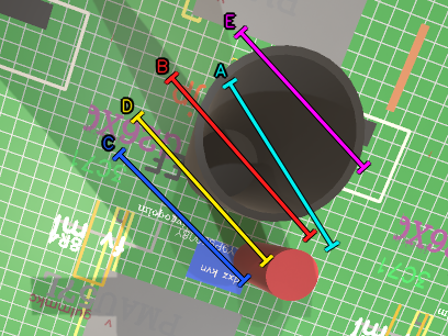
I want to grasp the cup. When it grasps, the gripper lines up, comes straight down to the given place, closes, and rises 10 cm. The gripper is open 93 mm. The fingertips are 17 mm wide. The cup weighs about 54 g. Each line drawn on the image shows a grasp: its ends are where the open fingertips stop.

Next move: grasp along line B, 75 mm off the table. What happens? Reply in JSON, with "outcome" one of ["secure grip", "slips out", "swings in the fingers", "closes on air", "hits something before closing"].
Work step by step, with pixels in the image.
Open fingertips: (171, 77) and (309, 235)
Way in: clear.
The fingers overlap it by 10 mm from their tips.
Width at the pads: 67 mm
Once gripped, the pads press on it about 10° from head-on.
Weight: about 54 g
Center of mass: (243, 154), 14 mm horizontally from the middle of where it's gripped
The pads can hold that.
Answer: {"outcome": "secure grip"}
